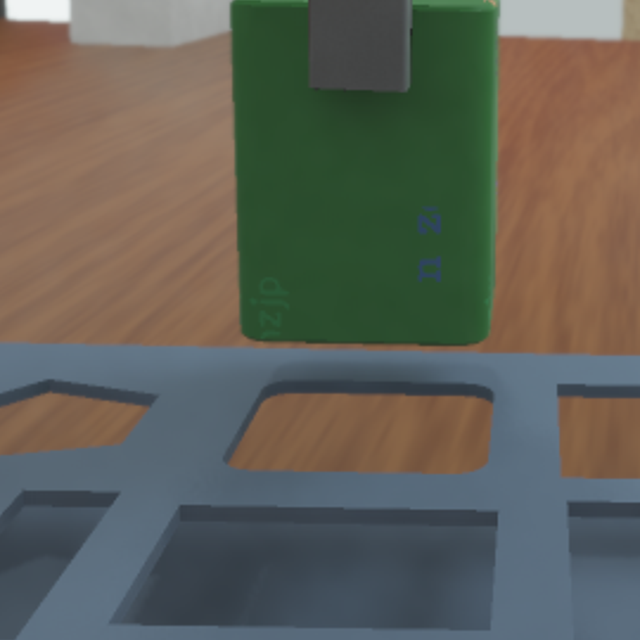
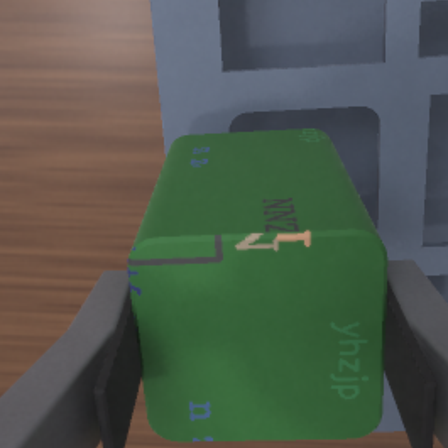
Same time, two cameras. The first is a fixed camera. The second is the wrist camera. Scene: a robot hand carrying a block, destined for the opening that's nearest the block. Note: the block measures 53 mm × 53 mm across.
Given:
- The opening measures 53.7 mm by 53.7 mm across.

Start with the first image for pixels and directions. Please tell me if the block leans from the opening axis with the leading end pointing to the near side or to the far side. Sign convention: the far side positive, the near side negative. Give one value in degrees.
0

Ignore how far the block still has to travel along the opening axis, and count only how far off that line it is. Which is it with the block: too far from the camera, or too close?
Too far from the camera, 20 mm.

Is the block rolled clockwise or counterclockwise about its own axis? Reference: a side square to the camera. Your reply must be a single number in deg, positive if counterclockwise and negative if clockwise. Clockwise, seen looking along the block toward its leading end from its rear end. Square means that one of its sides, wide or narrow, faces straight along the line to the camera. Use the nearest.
-7

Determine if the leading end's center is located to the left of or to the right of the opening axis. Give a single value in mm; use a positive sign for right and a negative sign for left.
2

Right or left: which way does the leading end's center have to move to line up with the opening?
left

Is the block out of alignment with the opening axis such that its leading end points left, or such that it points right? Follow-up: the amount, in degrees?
0°

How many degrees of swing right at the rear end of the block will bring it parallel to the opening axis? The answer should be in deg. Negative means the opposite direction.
0

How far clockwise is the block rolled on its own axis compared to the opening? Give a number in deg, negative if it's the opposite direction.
0
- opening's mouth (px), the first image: (368, 422)
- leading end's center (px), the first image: (376, 309)
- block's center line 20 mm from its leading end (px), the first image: (375, 224)
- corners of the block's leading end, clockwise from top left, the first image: (283, 277), (492, 282), (484, 346), (239, 341)
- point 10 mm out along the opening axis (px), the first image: (367, 379)
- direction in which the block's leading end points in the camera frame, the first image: [-0.03, 0.97, 0.25]
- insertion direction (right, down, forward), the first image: [-0.03, 0.97, 0.25]
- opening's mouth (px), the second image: (305, 180)
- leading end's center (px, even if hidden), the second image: (252, 206)
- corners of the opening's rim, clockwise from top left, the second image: (227, 113), (381, 105), (377, 242), (236, 247)
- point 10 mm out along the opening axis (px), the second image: (308, 190)
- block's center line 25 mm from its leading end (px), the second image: (254, 242)
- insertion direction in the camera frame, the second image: [0.04, -0.31, 0.95]
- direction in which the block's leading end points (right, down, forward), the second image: [0.04, -0.31, 0.95]
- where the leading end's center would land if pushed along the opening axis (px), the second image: (251, 183)
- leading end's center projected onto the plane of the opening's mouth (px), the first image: (376, 391)

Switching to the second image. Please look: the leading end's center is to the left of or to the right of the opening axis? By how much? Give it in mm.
20 mm left

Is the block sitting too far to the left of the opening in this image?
Yes
